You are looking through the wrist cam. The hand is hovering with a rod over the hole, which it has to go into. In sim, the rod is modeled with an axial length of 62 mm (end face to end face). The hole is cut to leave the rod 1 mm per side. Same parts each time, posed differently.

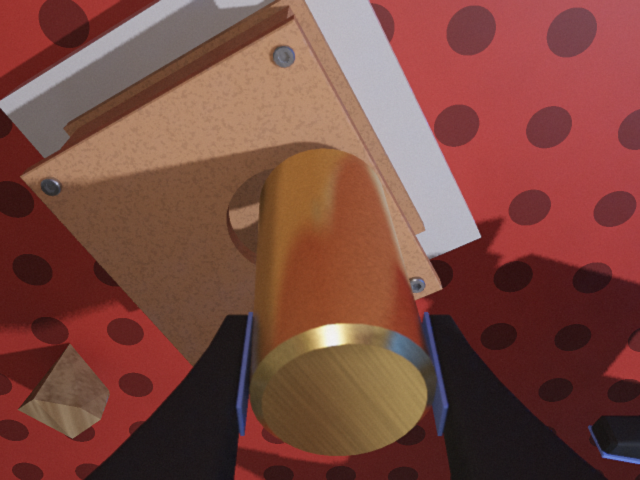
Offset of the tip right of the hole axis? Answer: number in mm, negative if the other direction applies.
8
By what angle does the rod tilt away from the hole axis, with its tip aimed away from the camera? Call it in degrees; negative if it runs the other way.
-1
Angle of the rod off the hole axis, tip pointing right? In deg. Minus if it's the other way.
-3

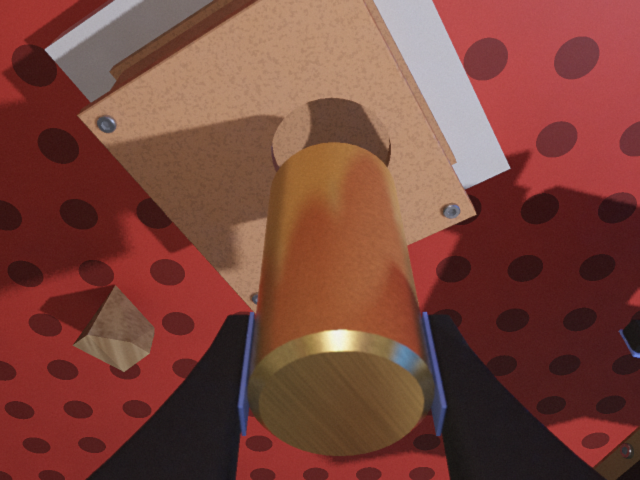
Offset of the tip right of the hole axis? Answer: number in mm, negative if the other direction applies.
0
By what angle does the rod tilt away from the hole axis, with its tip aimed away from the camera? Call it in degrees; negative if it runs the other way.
0
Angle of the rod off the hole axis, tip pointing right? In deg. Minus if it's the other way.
0

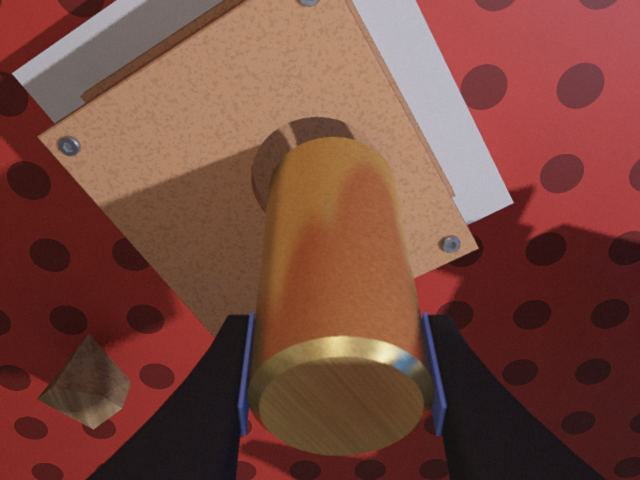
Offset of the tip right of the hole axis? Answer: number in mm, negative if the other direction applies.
4
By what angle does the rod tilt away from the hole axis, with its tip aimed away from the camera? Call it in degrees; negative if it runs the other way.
-8
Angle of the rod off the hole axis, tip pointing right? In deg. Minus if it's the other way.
0

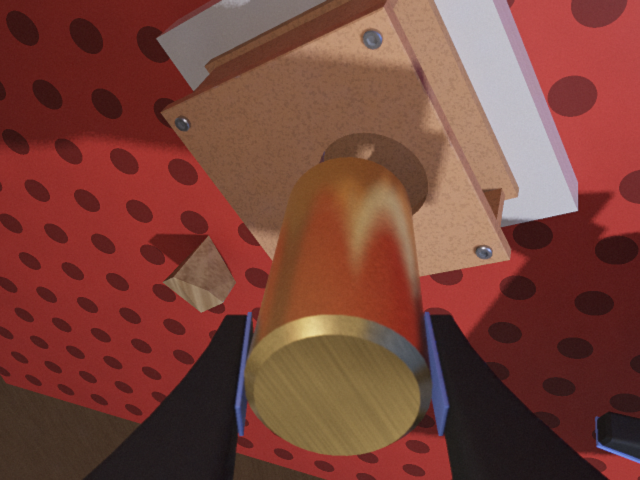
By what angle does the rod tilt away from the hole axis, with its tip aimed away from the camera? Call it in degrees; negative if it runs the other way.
16
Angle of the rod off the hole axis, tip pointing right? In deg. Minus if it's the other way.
-9
